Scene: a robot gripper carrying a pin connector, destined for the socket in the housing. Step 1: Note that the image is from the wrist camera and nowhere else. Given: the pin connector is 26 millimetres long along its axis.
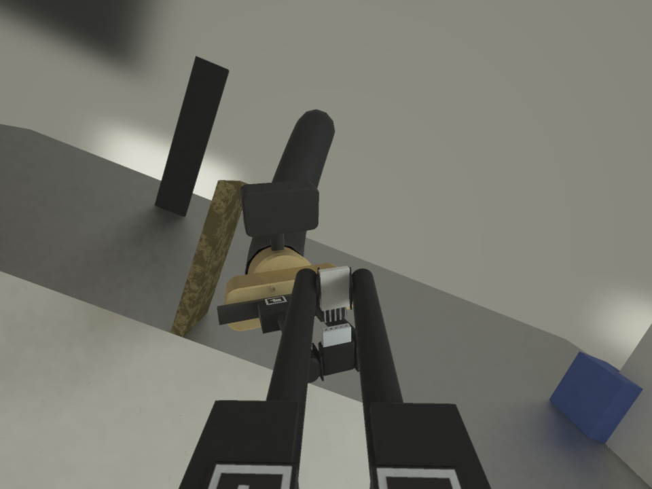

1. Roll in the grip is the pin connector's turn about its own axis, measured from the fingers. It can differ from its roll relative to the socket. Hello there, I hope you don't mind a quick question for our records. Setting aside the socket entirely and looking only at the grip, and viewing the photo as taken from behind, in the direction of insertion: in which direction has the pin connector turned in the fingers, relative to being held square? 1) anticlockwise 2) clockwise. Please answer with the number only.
1
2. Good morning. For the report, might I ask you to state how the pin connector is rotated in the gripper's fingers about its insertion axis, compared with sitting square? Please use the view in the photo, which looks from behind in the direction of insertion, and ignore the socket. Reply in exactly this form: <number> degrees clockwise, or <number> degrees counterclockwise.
17 degrees counterclockwise
